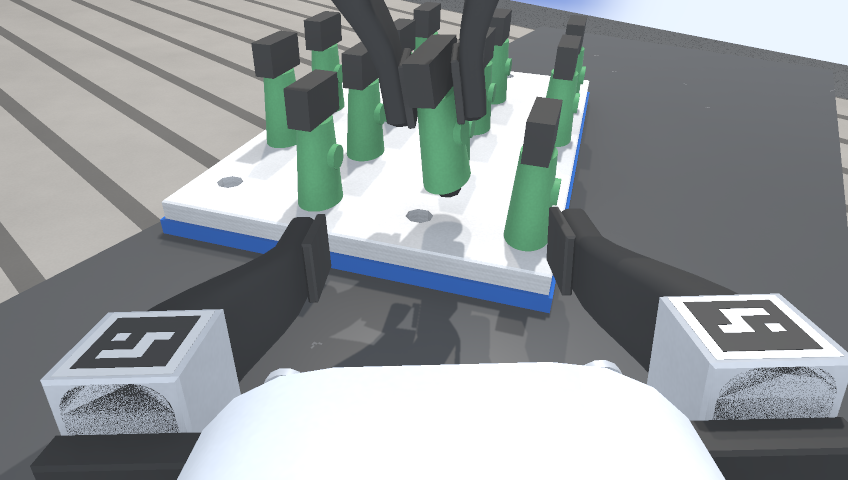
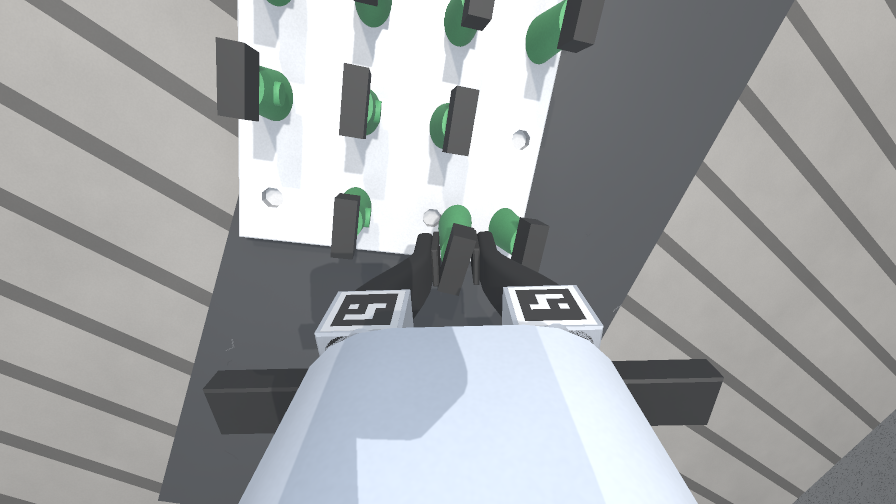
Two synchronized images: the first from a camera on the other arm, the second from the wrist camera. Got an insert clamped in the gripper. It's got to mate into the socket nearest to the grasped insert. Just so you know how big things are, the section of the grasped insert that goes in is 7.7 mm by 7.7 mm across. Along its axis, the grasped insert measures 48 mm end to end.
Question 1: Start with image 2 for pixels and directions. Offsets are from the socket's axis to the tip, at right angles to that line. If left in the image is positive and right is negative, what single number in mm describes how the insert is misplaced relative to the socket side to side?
-9.6 mm
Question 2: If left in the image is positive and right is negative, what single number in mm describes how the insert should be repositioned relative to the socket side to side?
+9.6 mm
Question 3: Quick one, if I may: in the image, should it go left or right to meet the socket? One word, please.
left
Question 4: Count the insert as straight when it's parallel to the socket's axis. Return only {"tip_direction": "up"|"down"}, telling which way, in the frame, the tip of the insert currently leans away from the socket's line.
{"tip_direction": "up"}
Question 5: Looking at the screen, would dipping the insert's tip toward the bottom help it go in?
Yes
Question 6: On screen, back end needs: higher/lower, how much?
Higher, 6°
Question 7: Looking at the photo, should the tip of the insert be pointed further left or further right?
It should be pointed further left.
